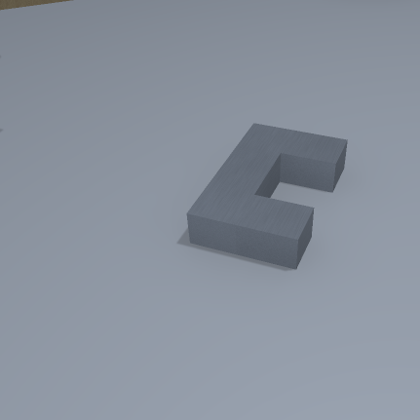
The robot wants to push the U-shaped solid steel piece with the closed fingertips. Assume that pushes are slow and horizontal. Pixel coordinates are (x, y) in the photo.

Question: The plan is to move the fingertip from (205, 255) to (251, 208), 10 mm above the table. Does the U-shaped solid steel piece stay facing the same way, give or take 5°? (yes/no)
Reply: yes
